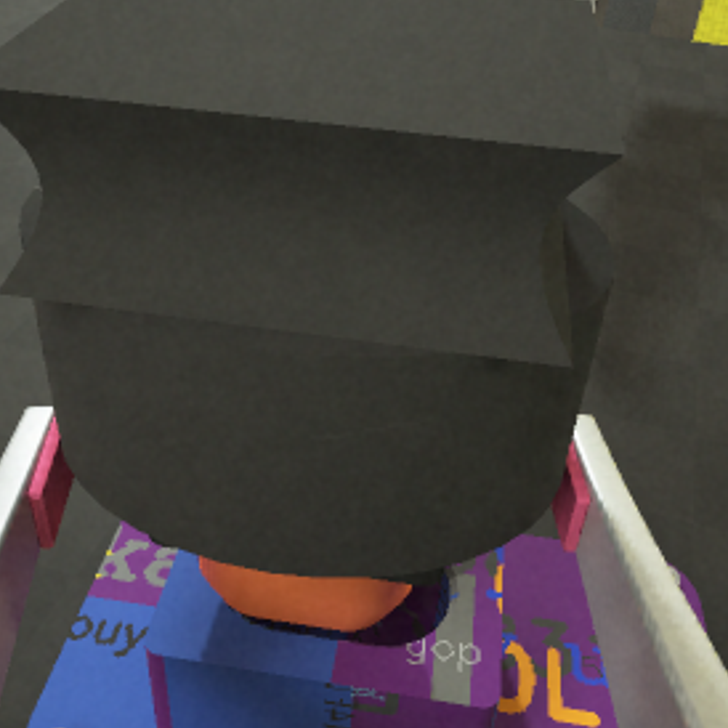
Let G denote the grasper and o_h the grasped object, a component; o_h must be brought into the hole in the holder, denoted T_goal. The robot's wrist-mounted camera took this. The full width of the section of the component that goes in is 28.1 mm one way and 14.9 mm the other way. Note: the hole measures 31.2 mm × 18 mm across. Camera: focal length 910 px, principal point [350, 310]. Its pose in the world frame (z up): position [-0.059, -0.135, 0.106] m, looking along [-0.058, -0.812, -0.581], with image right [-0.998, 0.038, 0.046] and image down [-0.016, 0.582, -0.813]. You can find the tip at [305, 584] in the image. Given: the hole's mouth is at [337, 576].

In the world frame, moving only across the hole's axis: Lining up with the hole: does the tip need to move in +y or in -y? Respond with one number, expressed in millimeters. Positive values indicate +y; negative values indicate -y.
-2.8
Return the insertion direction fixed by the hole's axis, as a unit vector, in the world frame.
[0.00, 0.00, -1.00]
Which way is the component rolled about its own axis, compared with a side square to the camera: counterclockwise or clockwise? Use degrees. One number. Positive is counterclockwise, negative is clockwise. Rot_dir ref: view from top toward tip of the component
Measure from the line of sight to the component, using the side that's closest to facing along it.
-10
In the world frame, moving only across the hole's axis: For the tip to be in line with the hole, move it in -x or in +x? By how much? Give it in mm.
4.3 mm -x
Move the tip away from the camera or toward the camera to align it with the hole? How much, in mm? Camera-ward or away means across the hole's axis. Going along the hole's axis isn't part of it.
3.0 mm away
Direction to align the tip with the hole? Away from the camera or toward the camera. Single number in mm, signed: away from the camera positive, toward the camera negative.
+3.0
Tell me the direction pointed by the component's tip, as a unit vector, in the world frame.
[0.00, 0.00, -1.00]
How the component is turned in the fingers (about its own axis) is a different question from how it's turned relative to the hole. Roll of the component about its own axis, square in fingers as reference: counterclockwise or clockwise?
Clockwise
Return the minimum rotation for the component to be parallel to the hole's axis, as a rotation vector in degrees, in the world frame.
[0, 0, 0]
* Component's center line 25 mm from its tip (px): [309, 446]
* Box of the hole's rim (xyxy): [223, 518, 450, 641]
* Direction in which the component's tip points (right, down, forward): [-0.05, 0.81, 0.58]
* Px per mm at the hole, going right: 7.3
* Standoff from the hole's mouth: 2.0 mm
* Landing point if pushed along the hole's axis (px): [305, 593]
